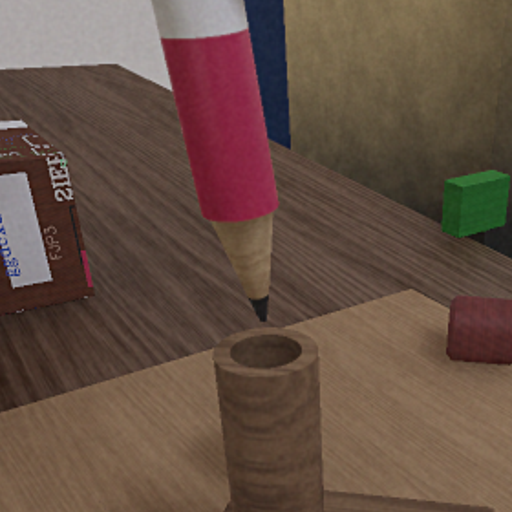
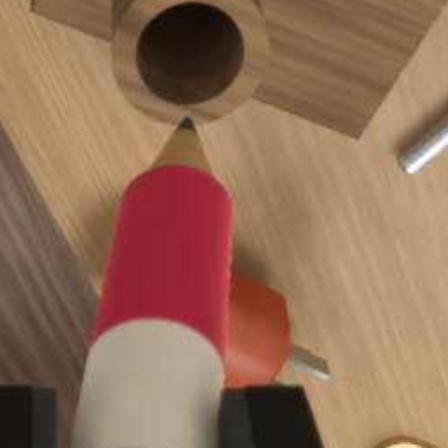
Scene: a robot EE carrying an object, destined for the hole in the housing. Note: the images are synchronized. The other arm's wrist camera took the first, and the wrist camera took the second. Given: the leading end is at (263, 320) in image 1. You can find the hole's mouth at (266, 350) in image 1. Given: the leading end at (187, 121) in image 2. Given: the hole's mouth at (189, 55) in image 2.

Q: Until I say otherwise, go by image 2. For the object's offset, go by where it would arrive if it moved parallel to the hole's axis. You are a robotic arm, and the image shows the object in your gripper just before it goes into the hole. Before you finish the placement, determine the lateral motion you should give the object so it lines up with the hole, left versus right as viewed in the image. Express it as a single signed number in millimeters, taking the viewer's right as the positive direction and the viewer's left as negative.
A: +1.3 mm
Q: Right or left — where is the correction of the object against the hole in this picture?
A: Right
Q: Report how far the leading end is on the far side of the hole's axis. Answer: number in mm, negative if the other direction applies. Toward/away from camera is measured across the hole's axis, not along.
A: 5.5
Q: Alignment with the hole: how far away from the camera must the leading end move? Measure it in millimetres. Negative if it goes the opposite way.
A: -5.5
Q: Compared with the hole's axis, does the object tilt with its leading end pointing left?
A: no
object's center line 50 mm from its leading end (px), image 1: (214, 78)
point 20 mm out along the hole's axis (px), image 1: (259, 271)
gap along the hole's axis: 10.7 mm
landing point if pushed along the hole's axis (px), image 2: (184, 88)
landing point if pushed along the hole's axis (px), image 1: (266, 362)
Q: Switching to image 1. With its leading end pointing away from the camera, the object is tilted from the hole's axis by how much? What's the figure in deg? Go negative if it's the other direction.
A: 0
